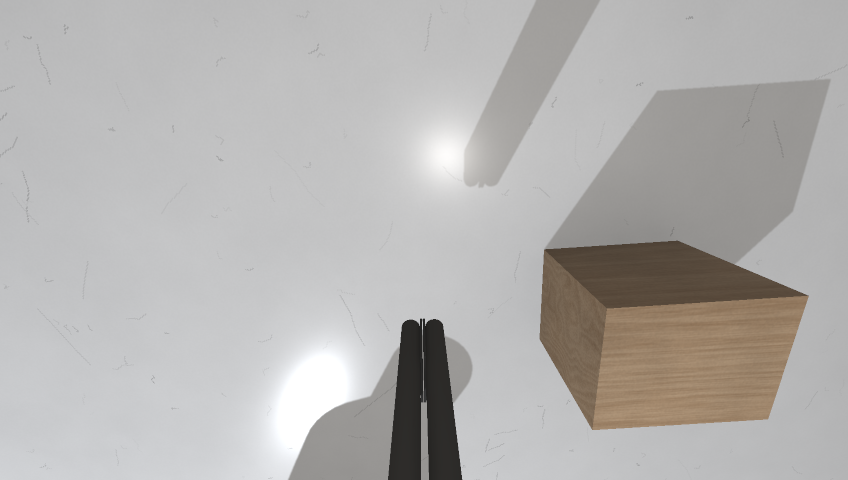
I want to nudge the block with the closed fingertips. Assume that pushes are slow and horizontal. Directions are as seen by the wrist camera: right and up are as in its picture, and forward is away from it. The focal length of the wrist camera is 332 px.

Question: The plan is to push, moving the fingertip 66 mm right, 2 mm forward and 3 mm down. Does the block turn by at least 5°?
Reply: No.

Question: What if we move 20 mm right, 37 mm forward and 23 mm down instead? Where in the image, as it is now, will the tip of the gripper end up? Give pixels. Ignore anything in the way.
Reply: (468, 365)

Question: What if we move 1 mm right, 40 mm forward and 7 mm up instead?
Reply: (426, 295)

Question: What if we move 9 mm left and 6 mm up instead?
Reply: (395, 321)

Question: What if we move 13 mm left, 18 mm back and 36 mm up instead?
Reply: (374, 224)

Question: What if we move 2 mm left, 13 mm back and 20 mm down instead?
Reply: (416, 423)

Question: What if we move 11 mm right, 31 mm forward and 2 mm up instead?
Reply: (448, 311)
